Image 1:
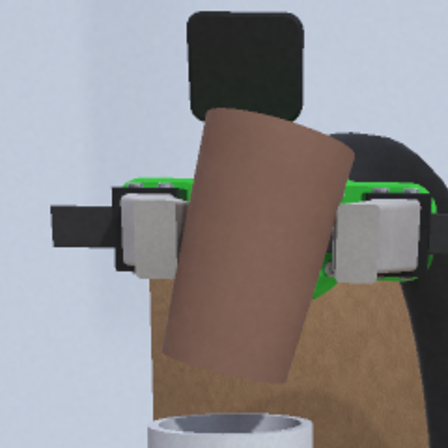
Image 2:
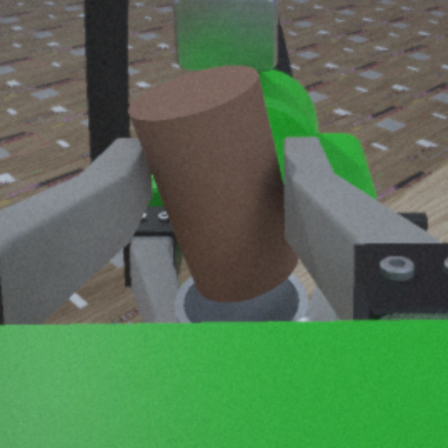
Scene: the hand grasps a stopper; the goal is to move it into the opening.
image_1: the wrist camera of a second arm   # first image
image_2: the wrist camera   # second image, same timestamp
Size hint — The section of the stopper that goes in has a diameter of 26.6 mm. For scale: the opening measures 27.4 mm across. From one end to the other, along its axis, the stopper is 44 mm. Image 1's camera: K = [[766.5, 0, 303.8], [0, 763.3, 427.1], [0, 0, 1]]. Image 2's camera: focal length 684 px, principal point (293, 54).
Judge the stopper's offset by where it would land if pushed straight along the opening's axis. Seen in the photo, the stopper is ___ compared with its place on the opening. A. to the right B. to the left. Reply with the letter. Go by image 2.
A

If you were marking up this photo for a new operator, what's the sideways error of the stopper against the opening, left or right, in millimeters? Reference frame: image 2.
Right, 1.2 mm

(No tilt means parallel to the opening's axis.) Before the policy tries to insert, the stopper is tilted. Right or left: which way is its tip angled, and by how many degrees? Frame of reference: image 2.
Right, 15 degrees

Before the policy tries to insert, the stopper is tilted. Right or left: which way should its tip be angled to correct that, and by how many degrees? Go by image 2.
Left, 15 degrees

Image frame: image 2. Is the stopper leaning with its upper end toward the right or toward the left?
Its upper end is leaning toward the left.

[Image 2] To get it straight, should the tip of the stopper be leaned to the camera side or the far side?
Lean it 2° to the far side.

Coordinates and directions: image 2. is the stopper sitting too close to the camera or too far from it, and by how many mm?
too close to the camera, 2.2 mm
